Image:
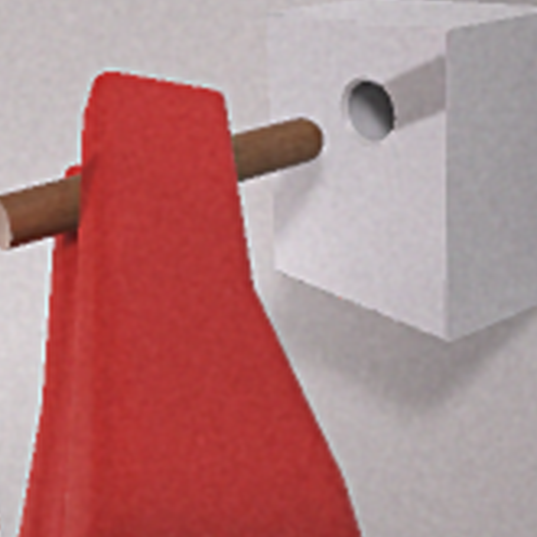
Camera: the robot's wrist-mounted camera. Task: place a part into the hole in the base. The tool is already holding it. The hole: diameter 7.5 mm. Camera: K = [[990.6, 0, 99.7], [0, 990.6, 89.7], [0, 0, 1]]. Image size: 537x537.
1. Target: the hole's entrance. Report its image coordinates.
(366, 112)
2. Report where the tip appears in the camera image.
(317, 136)
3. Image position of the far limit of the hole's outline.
(345, 117)
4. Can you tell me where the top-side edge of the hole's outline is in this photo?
(359, 82)
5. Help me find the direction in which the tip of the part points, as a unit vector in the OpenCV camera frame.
[0.85, -0.18, 0.49]
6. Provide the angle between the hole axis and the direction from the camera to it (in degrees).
45°
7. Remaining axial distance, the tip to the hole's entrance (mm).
2 mm
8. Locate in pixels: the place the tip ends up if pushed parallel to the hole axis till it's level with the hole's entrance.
(330, 132)
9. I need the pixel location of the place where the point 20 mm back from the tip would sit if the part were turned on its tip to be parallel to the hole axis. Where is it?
(192, 166)
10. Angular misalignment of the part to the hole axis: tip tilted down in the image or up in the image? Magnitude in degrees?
up, 1°
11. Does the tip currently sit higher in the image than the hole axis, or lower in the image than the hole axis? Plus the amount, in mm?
lower, 1 mm
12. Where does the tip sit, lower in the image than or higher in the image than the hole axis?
lower
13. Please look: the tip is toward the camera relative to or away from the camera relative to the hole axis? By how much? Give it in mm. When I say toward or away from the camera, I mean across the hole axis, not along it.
away, 7 mm
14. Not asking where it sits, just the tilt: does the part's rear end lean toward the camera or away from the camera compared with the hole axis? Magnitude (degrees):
away, 2°
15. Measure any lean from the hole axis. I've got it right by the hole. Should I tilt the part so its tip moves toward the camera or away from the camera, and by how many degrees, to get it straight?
Tip away from the camera, 2°
